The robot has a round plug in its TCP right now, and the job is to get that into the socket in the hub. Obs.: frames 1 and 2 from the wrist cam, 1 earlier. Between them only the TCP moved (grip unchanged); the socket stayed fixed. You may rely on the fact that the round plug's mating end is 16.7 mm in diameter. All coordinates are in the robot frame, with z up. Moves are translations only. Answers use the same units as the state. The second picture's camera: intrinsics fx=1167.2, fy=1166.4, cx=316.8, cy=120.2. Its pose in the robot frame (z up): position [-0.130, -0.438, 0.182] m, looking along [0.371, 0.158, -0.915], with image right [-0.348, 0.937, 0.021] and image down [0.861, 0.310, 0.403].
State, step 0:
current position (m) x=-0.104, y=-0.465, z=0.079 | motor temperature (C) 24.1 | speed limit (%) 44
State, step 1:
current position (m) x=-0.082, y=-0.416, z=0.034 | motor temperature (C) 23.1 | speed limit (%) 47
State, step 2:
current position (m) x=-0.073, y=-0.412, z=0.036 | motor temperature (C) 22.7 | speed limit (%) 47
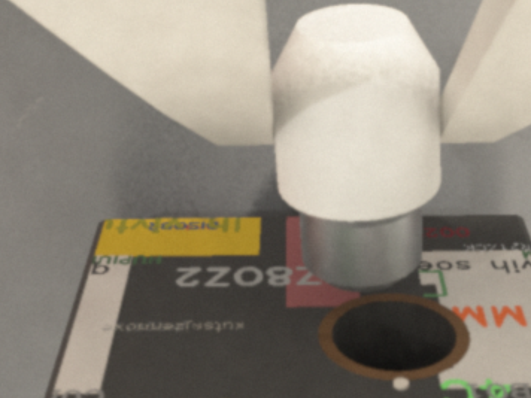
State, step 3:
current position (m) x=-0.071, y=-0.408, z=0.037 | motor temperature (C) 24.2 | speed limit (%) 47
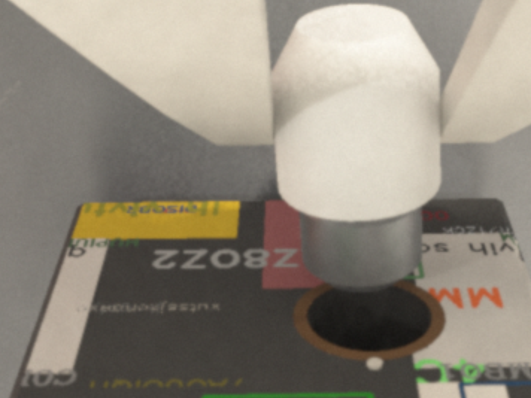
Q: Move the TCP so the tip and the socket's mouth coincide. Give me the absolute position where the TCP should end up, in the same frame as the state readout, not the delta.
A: x=-0.067, y=-0.406, z=0.042
